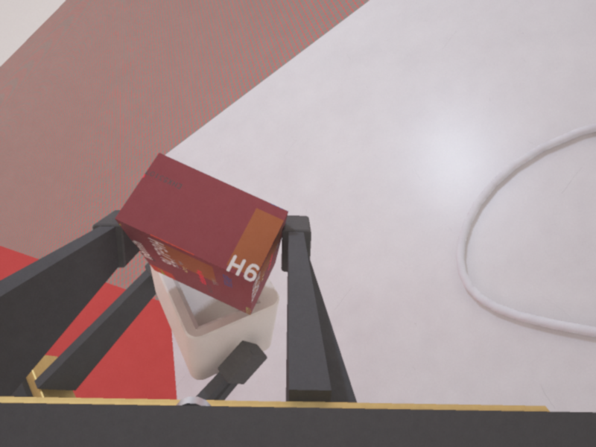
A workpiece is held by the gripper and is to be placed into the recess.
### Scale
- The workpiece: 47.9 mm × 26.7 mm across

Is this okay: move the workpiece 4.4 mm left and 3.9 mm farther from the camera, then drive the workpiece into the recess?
Not yet. Swing the workpiece's rear end 4 degrees right and 20 degrees farther from the camera, pivoting on its leading end. Turn it 39 degrees clockwise, as seen from its rear end. Then make that move, and guide it straight in.
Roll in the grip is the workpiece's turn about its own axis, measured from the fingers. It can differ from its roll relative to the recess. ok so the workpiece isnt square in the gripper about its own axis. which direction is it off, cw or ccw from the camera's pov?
cw
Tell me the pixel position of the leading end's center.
(216, 266)
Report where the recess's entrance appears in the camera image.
(206, 272)
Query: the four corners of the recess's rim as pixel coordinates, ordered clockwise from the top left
(161, 245), (213, 228), (254, 300), (198, 324)
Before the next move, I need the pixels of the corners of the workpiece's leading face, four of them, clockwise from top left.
(183, 221), (275, 263), (250, 315), (154, 270)
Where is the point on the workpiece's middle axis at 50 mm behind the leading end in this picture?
(207, 229)
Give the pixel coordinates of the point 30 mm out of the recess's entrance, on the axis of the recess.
(204, 231)
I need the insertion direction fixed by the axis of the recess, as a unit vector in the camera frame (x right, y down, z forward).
[-0.13, 0.66, 0.74]
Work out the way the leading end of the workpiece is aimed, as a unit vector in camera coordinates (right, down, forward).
[-0.12, 0.36, 0.93]
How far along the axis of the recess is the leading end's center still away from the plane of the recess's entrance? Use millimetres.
9.4 mm
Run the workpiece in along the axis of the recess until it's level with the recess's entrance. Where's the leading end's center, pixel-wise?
(216, 278)
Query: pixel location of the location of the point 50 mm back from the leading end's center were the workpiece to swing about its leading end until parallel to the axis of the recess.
(214, 188)
